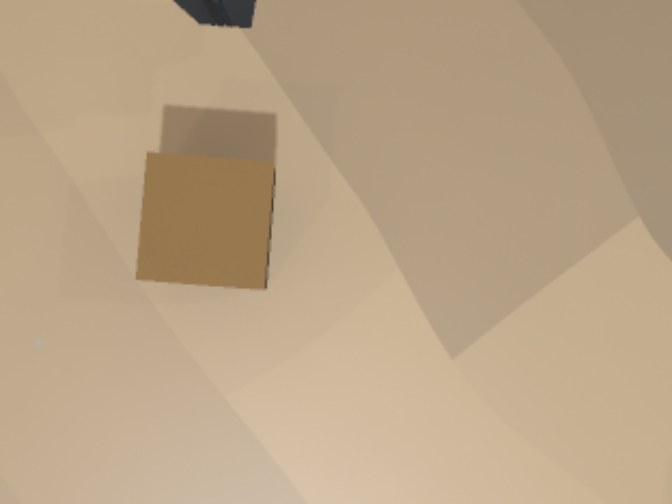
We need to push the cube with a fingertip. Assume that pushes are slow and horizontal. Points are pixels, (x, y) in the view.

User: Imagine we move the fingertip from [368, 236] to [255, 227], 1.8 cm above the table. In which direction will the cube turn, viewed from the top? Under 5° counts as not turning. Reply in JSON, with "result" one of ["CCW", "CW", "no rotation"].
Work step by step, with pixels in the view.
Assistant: In the view, it goes mostly left.
The center of mass is at [211, 225].
The push's line passes through the center of mass.
Pushing left, through the center of mass, slides it with almost no turn.
Answer: {"result": "no rotation"}
